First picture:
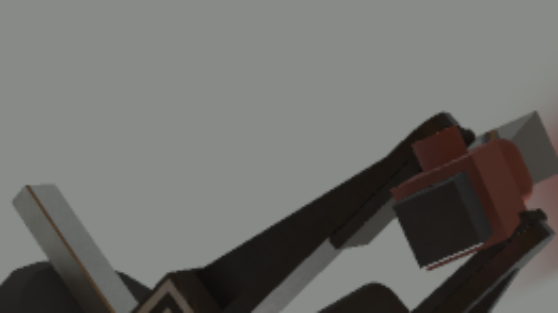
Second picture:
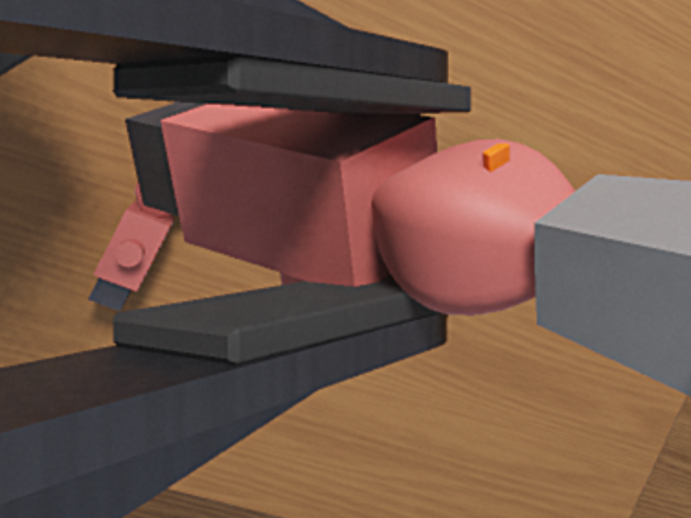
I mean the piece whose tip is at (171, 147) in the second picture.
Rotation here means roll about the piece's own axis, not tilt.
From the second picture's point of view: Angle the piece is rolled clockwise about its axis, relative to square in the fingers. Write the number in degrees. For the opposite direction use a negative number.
-20

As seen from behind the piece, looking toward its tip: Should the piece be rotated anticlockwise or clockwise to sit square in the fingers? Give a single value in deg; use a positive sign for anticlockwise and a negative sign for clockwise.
-20

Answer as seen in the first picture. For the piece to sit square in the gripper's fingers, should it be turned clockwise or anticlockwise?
Anticlockwise
